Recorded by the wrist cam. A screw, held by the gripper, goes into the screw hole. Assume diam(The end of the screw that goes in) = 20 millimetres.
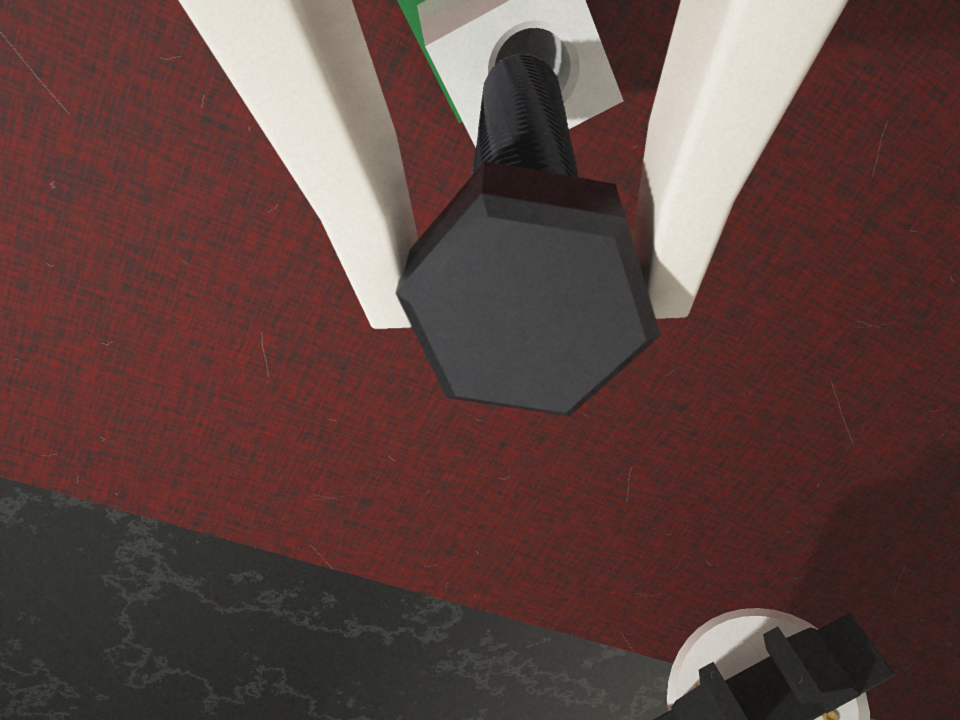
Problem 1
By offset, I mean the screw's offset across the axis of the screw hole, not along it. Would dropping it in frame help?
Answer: No
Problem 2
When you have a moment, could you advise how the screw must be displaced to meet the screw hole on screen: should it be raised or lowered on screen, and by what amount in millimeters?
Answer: Raised, 3.4 mm
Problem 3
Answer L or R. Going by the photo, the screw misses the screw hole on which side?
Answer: L
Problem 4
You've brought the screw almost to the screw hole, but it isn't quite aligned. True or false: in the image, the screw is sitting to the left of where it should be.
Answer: True
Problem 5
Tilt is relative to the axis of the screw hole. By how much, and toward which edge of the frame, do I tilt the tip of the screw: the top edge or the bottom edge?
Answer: 2° toward the bottom edge
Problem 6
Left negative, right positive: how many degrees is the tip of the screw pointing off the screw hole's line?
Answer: 7°
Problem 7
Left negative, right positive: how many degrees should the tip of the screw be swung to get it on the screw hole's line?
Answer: -7°
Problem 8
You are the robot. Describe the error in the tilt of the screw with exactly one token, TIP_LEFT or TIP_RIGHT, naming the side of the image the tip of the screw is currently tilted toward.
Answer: TIP_RIGHT
